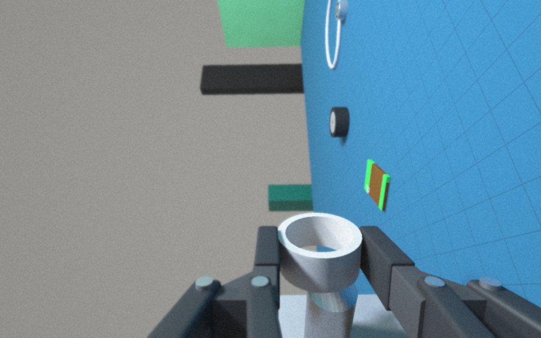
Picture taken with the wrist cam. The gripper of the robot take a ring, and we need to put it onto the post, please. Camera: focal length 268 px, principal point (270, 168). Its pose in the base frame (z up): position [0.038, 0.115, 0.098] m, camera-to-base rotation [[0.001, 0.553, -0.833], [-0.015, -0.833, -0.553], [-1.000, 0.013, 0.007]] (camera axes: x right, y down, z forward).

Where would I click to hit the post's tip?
(332, 289)
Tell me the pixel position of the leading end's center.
(318, 264)
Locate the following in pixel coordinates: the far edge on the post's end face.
(333, 270)
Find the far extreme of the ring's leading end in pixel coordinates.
(321, 242)
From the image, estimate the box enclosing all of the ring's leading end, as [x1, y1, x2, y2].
[278, 241, 359, 293]
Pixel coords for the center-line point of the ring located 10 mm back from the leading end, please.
(318, 244)
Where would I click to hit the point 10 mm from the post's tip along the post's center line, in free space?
(334, 273)
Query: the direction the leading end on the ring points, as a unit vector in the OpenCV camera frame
[0.05, 0.95, 0.31]
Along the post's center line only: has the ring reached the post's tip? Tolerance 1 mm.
no
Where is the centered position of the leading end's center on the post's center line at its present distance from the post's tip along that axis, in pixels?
(335, 265)
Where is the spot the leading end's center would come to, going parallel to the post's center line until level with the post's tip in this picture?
(315, 287)
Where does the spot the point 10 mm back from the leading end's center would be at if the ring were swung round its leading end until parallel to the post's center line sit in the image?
(319, 246)
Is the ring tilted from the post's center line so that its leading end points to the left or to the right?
right
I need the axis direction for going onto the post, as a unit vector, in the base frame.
[0.12, -0.99, 0.00]
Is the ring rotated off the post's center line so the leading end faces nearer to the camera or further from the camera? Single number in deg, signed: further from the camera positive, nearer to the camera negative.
-7.9
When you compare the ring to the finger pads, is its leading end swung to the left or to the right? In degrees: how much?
2.6° right
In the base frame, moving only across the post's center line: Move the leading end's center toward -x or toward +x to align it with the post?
+x
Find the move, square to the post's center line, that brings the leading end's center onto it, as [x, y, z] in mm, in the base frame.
[0.9, 0.1, -7.3]
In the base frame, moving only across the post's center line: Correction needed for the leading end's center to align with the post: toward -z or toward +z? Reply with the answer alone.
-z
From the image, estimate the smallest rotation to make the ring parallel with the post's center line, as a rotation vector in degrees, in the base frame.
[-2, 0, -9]
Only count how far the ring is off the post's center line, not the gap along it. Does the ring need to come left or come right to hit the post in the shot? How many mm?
Right, 7.3 mm
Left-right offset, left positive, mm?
7.3 mm
